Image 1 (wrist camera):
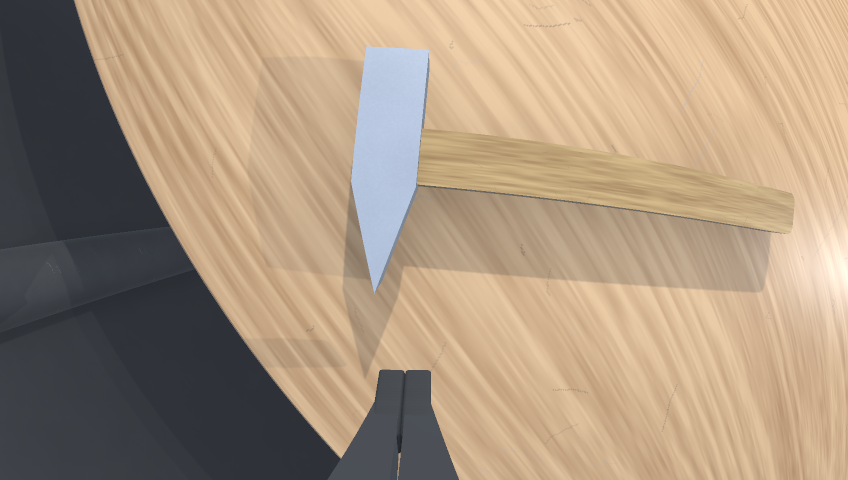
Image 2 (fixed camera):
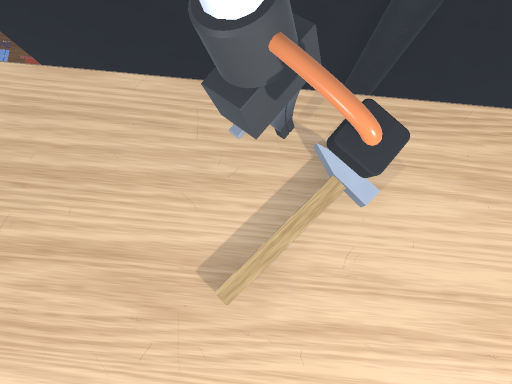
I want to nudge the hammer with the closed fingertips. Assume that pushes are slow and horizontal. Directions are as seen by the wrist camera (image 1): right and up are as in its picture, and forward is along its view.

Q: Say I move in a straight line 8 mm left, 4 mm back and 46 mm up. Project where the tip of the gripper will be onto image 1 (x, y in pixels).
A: (382, 256)

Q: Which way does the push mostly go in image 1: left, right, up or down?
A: up

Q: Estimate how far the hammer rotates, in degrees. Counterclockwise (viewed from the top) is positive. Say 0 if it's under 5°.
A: -8

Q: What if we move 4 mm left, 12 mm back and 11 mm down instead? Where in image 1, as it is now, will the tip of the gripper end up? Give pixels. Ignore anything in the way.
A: (393, 420)
